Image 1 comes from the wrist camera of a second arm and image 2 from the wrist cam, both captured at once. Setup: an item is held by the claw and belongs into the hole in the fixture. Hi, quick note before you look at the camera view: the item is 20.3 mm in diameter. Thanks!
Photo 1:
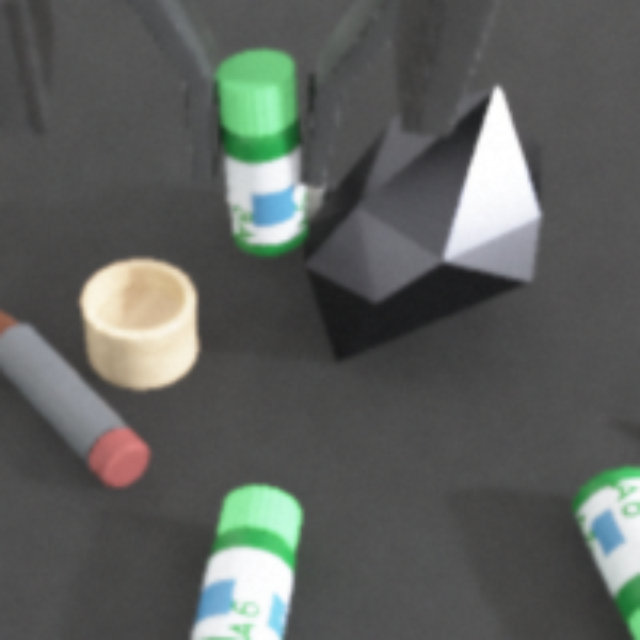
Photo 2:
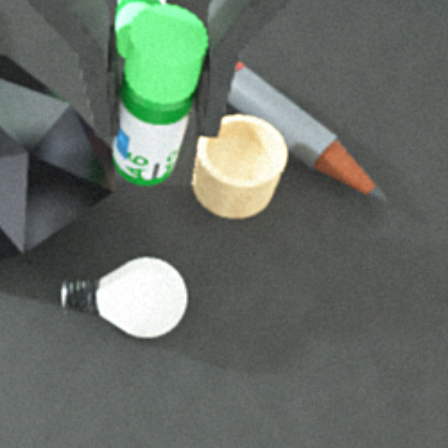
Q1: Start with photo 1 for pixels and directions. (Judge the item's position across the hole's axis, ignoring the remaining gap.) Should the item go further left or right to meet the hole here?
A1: left
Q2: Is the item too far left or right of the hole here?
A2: right
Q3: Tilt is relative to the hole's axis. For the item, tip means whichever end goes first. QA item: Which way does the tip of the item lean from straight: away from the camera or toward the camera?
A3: The tip leans 3° toward the camera.
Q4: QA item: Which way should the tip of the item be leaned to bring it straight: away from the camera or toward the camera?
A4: The tip should be leaned 3° away from the camera.
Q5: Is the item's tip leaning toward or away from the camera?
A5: It's leaning toward the camera.
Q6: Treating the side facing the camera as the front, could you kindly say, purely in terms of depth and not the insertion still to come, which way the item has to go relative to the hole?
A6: Toward the front
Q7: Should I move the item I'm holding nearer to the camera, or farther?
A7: I should move it nearer.
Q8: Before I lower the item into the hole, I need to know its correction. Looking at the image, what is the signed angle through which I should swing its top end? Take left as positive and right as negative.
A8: -6°
